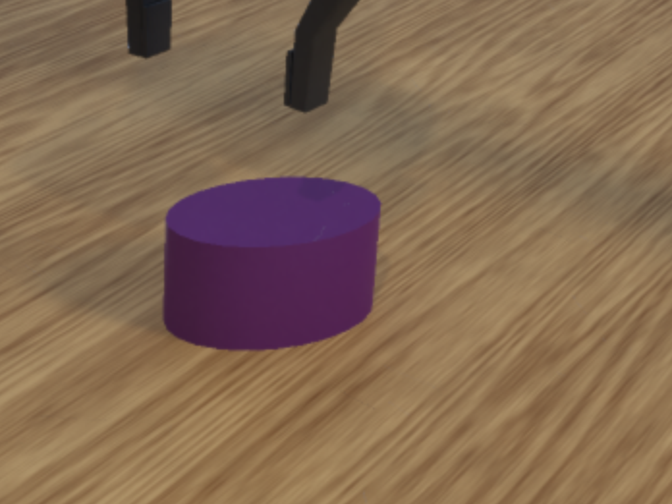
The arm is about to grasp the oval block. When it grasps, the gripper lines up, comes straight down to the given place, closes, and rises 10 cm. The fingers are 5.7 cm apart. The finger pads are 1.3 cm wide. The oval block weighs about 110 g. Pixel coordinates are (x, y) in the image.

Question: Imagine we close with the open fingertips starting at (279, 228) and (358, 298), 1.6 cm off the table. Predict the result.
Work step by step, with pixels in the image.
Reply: Way in: clear.
The fingers overlap it by 2.3 cm from their tips.
Width at the pads: 4.8 cm
Once gripped, the pads press on it about 10° from head-on.
Weight: about 110 g
Center of mass: (272, 261), 1.7 cm horizontally from the middle of where it's gripped
The pads can hold that.
Answer: It's held firmly, and lifts cleanly.
